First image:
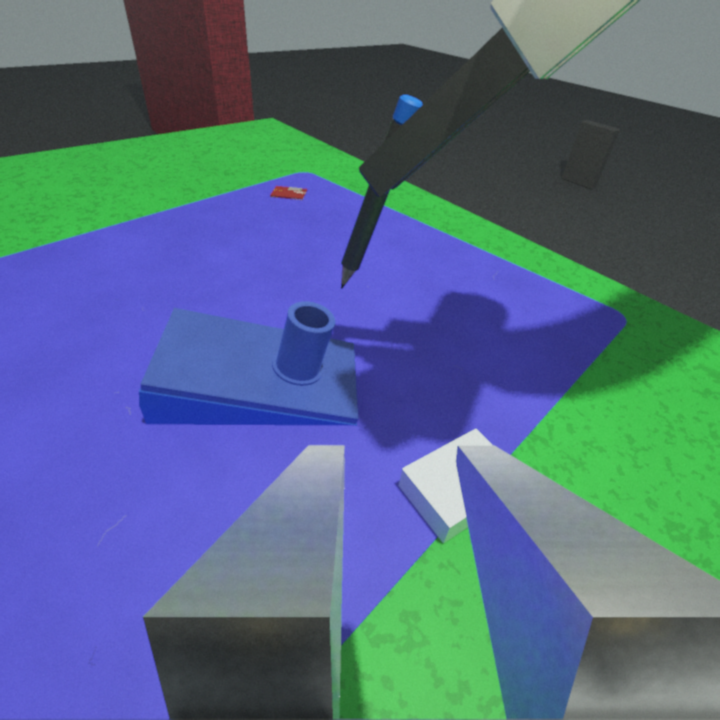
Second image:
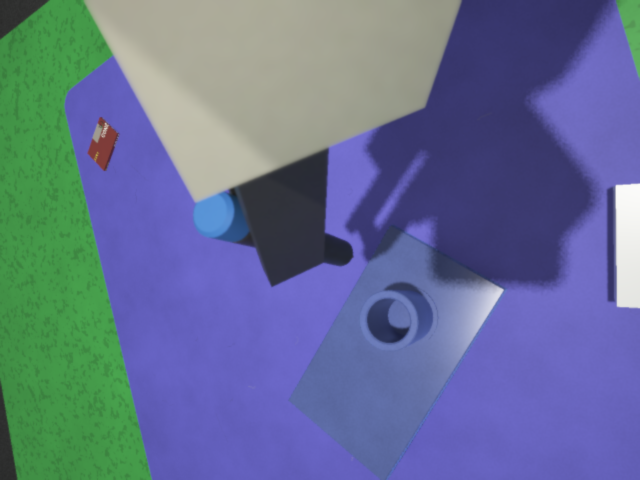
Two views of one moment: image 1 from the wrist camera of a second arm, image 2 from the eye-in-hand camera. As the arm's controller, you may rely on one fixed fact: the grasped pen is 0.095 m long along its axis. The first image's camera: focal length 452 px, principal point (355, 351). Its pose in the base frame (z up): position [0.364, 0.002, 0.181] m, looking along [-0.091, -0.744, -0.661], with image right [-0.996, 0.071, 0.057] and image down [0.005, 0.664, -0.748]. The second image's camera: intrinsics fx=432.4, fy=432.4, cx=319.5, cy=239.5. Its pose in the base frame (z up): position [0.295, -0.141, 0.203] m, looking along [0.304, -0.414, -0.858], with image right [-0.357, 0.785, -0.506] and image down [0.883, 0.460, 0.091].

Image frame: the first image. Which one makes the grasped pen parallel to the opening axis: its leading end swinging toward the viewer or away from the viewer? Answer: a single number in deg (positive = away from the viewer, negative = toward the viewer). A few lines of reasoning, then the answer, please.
If it were straight, the grasped pen would be seen about 58° from end-on
It's seen about 57° from end-on
Its rear end leans 58 - 57 = 1° toward the viewer, so its leading end points away from the viewer
=> -1
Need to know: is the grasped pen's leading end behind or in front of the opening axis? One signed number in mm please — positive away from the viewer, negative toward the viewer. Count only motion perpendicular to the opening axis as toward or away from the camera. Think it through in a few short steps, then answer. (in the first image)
The first image: leading end at (341, 288), opening at (312, 315)
The second image: leading end at (352, 256), opening at (387, 320)
Let g be the gap along the axis, d the offset away from the first image's camera, and s the offset to the right in the first image
s ≈ 10.4 mm
In the first image it looks 18.4 mm out along the axis: 0.8 g + 0.59 d - 0.02 s = 18.4
In the second image it looks -27.8 mm across the axis (down is positive): -0.83 d - 0.56 s = -27.8
Solving: g = 3.7 mm, d = 26.5 mm
=> 26.5
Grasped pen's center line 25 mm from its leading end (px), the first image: (356, 248)
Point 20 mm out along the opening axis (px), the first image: (321, 282)
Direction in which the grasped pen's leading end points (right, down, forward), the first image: [-0.32, 0.70, 0.64]
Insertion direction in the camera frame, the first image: [-0.28, 0.72, 0.63]
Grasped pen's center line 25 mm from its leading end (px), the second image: (331, 250)
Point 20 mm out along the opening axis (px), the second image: (372, 324)
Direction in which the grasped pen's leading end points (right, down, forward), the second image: [0.37, 0.13, 0.92]
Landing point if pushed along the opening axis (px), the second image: (355, 257)
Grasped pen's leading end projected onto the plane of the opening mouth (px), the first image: (339, 293)
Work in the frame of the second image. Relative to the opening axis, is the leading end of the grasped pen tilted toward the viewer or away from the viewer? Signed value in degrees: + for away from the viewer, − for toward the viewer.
2
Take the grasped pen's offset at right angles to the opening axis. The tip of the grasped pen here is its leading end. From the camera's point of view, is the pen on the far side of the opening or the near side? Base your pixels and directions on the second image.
The far side
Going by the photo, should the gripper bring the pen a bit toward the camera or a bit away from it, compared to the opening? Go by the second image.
A bit toward the camera, 13.6 mm.
